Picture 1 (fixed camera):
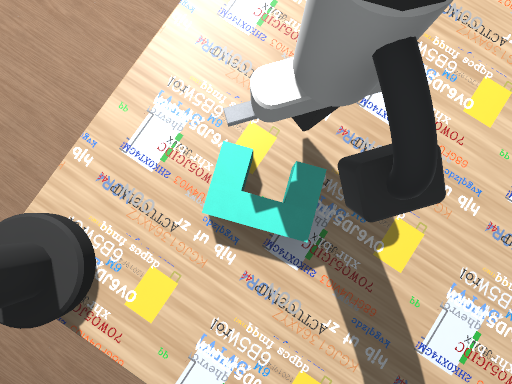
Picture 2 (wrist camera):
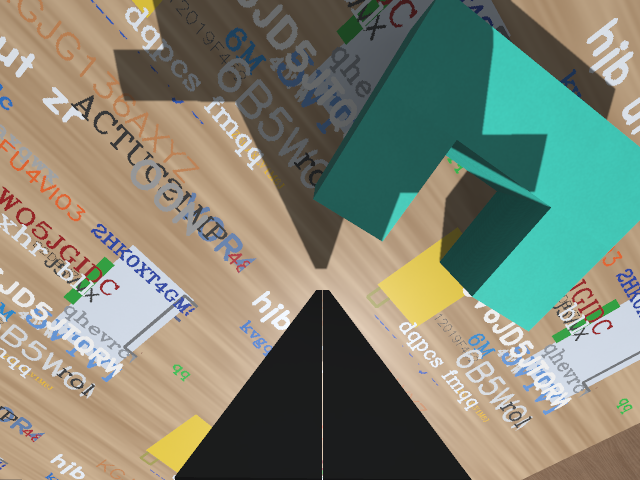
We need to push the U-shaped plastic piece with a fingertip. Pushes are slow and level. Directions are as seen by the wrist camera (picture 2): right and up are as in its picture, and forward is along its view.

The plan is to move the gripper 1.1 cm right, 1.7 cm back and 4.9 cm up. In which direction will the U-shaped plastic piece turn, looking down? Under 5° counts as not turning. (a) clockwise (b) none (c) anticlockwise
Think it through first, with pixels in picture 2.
The push goes from (322, 298) to (358, 158).
In picture 2, it goes mostly up.
The center of mass is at (478, 172). Projected to the push's height, it's at (474, 171).
The push's line passes left of the center of mass.
Pushing up, left of the center of mass, turns it clockwise.
Answer: a

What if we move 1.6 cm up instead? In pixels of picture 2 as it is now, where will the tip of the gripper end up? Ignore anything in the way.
(322, 257)

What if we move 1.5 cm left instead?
(284, 298)
